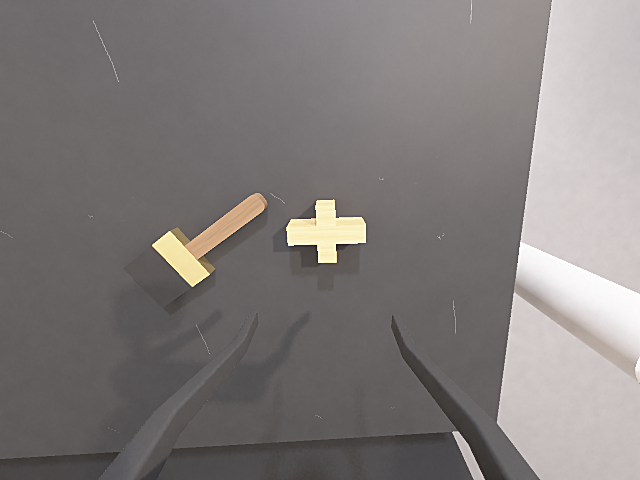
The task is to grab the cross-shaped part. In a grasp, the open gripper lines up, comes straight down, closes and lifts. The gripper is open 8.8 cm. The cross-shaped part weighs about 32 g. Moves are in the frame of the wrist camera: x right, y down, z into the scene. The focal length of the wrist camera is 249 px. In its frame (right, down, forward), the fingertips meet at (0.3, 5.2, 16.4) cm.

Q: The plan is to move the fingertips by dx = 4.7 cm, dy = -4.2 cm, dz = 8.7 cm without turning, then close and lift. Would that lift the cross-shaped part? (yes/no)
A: no

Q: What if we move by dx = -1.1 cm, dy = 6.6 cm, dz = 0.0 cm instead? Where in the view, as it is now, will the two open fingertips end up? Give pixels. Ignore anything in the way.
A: (240, 417) and (374, 422)

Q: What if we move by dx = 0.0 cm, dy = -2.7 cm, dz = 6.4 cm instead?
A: (275, 266) and (371, 268)

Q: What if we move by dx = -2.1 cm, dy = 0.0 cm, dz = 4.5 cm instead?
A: (245, 301) and (350, 303)

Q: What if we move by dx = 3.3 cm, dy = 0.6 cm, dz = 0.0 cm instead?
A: (307, 326) and (441, 330)

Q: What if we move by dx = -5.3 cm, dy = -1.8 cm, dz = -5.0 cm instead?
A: (116, 313) and (307, 318)

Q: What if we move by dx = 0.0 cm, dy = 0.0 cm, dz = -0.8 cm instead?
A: (254, 321) and (395, 325)

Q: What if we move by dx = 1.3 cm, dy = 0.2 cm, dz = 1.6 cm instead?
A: (281, 313) and (403, 316)

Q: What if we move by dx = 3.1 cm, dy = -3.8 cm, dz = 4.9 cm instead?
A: (308, 256) and (412, 258)
